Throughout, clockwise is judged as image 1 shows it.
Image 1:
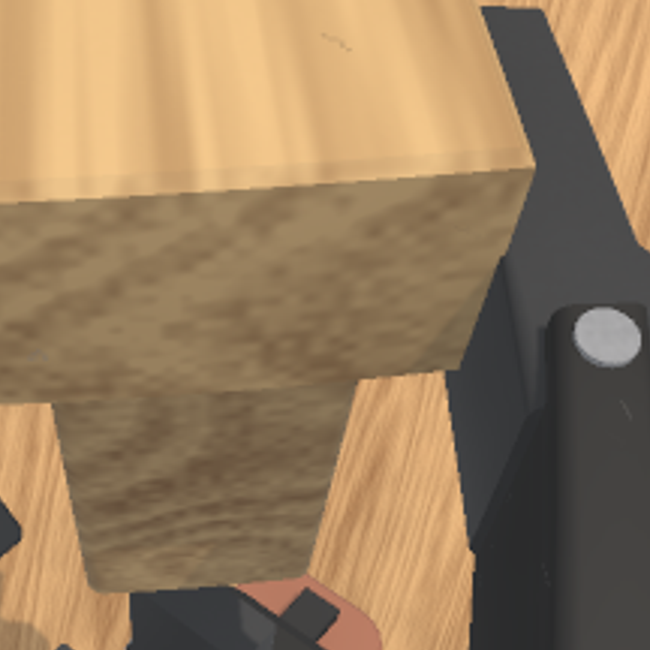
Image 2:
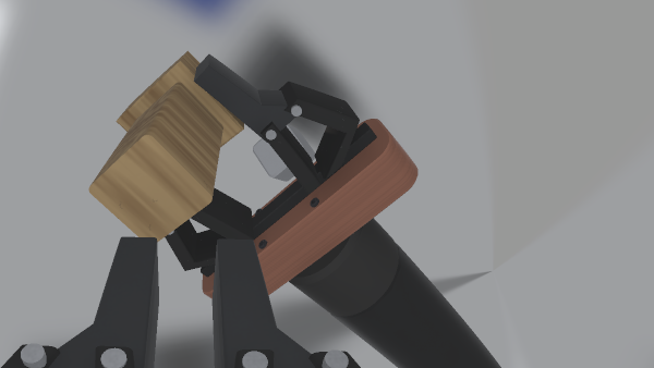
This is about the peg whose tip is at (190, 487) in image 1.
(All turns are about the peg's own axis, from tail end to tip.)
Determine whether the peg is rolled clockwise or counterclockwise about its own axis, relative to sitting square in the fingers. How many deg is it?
Counterclockwise, 6 degrees
